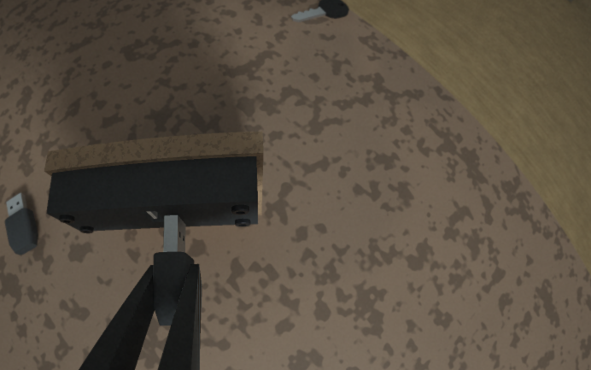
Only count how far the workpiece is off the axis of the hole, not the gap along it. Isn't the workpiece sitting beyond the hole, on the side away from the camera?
No
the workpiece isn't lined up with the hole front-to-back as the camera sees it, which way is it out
forward, toward the camera
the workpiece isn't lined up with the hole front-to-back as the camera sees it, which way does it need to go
back, away from the camera
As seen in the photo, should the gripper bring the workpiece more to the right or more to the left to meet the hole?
It should bring it more to the left.
